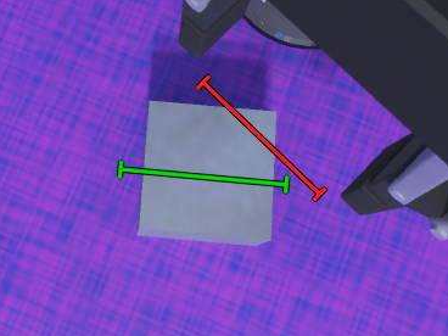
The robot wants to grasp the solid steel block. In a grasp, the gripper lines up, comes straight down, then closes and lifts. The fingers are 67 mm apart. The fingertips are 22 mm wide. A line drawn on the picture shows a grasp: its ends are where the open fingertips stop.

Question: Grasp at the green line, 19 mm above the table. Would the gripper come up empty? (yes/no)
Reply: no
